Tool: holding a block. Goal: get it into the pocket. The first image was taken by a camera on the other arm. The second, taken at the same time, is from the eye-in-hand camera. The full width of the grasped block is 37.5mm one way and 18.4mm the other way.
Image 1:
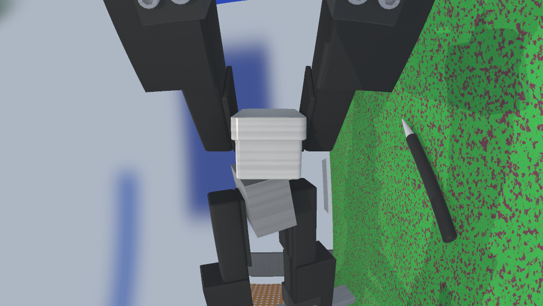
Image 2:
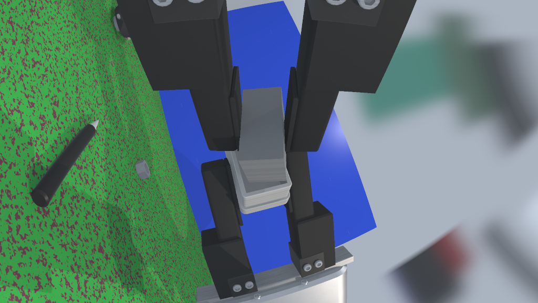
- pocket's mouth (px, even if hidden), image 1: [268, 164]
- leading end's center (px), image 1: [255, 169]
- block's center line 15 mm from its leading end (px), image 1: [261, 197]
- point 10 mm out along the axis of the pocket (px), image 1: [268, 184]
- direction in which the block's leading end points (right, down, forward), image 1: [-0.19, -0.95, -0.25]
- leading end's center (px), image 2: [267, 147]
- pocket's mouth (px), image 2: [256, 153]
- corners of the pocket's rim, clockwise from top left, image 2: [228, 126], [264, 118], [287, 182], [246, 193]
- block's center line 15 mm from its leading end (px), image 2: [264, 132]
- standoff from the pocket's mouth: 2.5 mm
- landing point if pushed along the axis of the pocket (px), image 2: [267, 149]
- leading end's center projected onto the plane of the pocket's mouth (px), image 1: [255, 163]
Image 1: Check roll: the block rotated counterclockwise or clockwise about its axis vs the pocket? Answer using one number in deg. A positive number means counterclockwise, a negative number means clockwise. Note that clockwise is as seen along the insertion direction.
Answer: -17
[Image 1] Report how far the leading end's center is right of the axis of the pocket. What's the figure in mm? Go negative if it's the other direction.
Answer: -6.2
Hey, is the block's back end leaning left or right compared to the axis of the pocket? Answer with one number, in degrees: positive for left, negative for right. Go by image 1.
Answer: -11
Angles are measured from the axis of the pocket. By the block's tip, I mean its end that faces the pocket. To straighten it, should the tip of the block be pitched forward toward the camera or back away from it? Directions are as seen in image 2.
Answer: The tip should be pitched forward toward the camera.
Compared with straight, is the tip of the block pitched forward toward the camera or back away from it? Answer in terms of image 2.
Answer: The tip is pitched back away from the camera.
